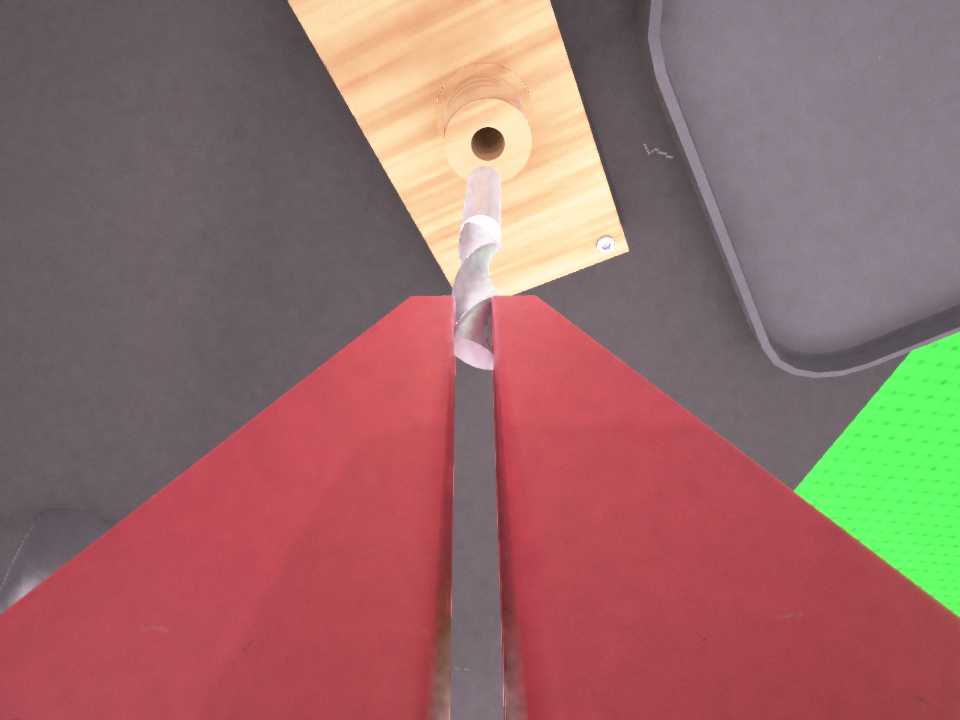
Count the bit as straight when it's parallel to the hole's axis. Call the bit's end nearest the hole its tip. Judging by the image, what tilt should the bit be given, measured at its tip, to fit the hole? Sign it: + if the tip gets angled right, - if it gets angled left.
-2.8°
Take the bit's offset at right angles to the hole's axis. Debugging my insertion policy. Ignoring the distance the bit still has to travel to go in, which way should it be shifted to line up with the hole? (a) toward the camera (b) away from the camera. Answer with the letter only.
a
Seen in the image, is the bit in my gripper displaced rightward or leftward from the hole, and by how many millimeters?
Leftward, 2 mm
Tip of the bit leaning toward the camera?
No
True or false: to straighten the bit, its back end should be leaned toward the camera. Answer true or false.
false
